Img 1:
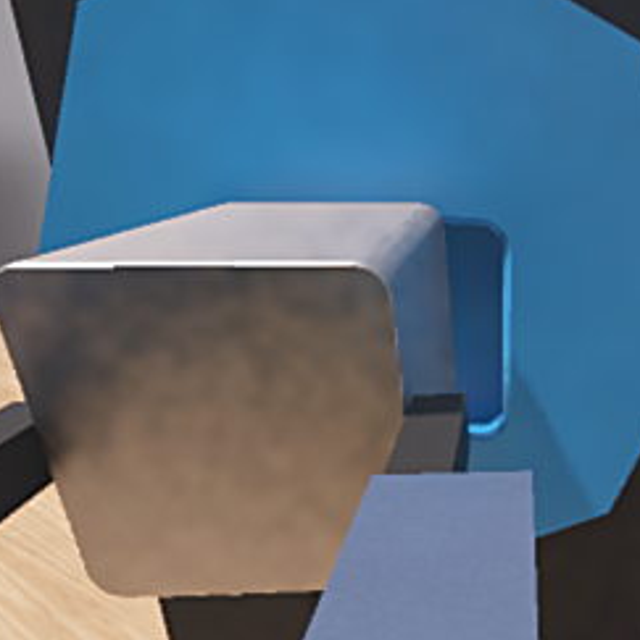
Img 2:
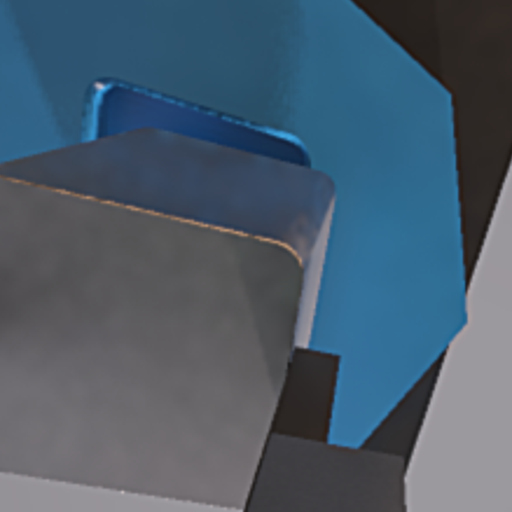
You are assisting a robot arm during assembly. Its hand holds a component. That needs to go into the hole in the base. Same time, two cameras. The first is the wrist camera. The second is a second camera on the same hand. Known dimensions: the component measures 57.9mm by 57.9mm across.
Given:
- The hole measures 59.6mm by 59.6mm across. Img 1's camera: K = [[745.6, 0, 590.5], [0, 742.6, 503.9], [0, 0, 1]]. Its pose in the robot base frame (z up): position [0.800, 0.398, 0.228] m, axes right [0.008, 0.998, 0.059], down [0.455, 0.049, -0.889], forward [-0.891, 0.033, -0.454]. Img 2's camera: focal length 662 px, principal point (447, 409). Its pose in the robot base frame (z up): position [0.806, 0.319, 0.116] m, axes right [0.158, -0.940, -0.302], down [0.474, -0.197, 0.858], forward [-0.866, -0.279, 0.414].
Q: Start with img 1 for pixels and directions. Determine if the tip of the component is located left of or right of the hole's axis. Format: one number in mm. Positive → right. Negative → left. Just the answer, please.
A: -12.7

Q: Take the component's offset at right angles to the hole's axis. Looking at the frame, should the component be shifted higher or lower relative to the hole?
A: Lower

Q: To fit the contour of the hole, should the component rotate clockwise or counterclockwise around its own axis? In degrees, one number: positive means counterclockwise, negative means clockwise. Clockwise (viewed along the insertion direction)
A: -3

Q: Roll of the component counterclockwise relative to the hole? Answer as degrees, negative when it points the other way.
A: 3
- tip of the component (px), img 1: (342, 318)
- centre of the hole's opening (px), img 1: (395, 334)
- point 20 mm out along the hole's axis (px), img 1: (384, 354)
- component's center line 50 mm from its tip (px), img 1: (292, 374)
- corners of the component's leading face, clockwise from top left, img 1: (206, 203), (442, 203), (458, 417), (252, 421)
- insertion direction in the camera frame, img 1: [-0.08, -0.46, 0.89]
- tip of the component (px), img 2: (227, 248)
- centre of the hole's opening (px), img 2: (189, 216)
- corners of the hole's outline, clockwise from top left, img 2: (92, 78), (308, 147), (269, 331), (77, 282)
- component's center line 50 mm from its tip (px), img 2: (182, 298)
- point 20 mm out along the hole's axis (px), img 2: (170, 230)
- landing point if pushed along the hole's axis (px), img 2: (230, 244)
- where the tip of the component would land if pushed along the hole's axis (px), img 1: (346, 314)
